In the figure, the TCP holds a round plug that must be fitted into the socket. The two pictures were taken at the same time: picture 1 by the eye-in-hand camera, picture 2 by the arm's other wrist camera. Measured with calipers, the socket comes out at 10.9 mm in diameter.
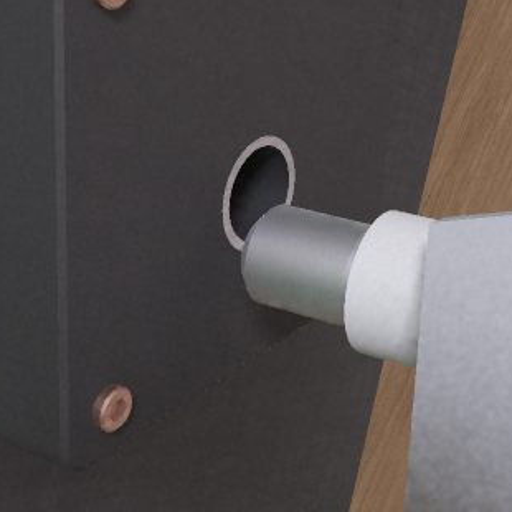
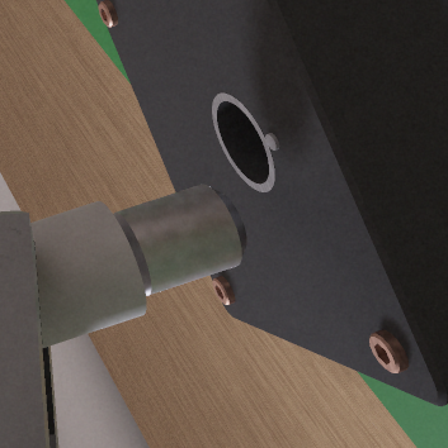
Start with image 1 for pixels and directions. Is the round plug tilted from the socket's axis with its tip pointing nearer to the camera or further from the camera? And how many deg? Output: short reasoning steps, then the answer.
If it were straight, the round plug would be seen about 56° from end-on
It's seen about 59° from end-on
Its rear end leans 59 - 56 = 3° further from the camera, so its tip points nearer to the camera
So: 3 degrees nearer
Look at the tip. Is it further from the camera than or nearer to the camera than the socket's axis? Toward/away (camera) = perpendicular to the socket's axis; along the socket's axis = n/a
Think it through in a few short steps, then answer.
Image 1: tip at [260, 250], socket at [259, 193]
Image 2: tip at [230, 221], socket at [242, 142]
Let g be the gap along the axis, d the offset away from image 1's camera, and s the offset downward in image 1
s ≈ 5.7 mm
In image 1 it looks 1.7 mm out along the axis: 0.82 g + 0.57 d - 0.02 s = 1.7
In image 2 it looks 5.1 mm out along the axis: 0.93 g - 0.21 d - 0.31 s = 5.1
Solving: g = 6.1 mm, d = -5.6 mm
So: Nearer
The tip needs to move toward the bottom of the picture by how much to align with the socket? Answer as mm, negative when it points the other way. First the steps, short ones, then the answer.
Tip at [260, 250], socket at [259, 193]
Gap along the axis ≈ 6.1 mm
Pushed straight in, it lands at [214, 236]
Its miss has a component of 53.6 px toward the bottom of the picture
Scale that way ≈ 9.44 px/mm
Offset = 53.6 / 9.44 = 5.7 mm
So: -5.7
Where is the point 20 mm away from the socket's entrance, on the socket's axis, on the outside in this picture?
[416, 234]
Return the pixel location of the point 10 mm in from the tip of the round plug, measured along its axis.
[344, 271]
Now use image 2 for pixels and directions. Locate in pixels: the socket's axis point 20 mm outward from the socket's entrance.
[91, 200]
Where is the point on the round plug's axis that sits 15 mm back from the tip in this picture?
[111, 260]
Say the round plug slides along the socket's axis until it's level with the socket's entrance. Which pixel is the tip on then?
[277, 202]
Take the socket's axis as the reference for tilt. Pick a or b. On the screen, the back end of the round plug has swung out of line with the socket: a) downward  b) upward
b
